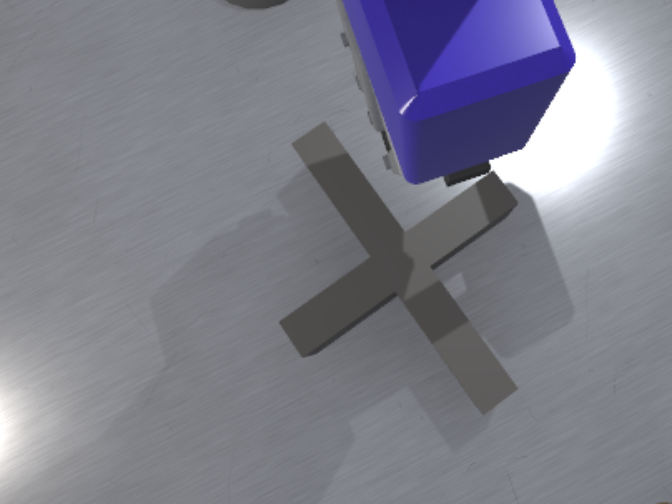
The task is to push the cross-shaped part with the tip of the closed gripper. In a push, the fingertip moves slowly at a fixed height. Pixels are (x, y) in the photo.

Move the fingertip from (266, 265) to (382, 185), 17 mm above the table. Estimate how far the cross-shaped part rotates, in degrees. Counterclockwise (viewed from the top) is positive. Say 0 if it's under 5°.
-28

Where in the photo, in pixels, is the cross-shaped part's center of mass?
(401, 265)

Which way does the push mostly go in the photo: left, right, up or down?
right
